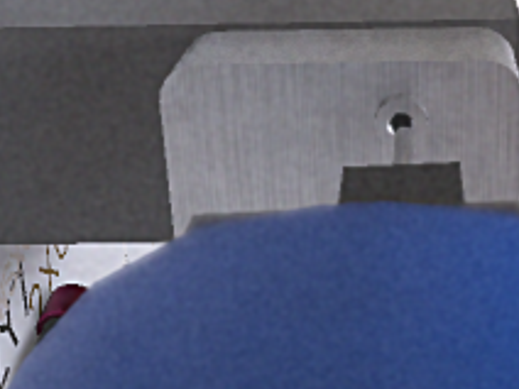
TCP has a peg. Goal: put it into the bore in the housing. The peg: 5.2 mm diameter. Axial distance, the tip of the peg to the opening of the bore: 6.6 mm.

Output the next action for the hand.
Move the peg 1.1 mm to the left. Then slide it straight in.
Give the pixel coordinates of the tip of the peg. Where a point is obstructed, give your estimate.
(405, 135)
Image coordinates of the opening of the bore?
(401, 124)
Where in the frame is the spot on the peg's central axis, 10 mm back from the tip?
(404, 152)
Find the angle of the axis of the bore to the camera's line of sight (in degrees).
22
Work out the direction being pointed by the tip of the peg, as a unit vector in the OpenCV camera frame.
[0.05, -0.37, 0.93]
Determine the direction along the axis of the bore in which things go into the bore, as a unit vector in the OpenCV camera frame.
[0.04, -0.35, 0.93]
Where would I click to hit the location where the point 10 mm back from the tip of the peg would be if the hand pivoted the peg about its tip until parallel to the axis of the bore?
(404, 152)
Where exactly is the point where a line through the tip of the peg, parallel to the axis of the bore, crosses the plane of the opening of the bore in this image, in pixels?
(405, 125)
